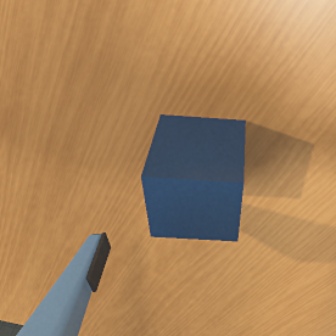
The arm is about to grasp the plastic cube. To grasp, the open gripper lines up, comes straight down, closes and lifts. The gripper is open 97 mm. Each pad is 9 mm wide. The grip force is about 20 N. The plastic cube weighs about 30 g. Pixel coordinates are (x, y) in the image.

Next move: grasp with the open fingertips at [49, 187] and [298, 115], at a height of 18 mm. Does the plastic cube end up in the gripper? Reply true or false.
false
